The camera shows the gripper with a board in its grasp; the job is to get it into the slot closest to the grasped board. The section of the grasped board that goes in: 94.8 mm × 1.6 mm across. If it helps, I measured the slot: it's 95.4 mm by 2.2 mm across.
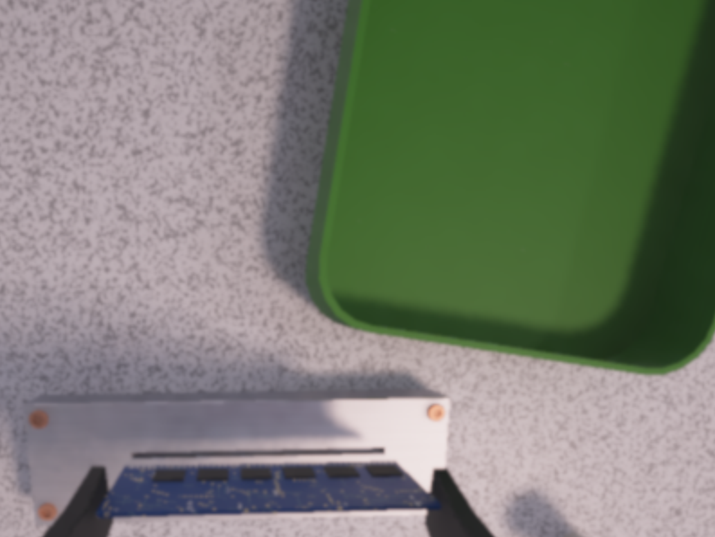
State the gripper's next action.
It's lined up and straight, so guide it straight in.
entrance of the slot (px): x=259, y=453
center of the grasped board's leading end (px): x=261, y=465
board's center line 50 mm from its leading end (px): x=270, y=511
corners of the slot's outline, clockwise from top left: x=136, y=452, x=379, y=448, x=379, y=453, x=137, y=458
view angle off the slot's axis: 13.8 degrees
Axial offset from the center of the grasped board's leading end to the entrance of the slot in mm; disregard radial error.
Can't tell exactly from nearly end-on: probably 0 to 24 mm. A side view would help.
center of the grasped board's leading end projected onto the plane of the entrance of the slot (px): x=259, y=453
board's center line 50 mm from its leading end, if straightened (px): x=270, y=511
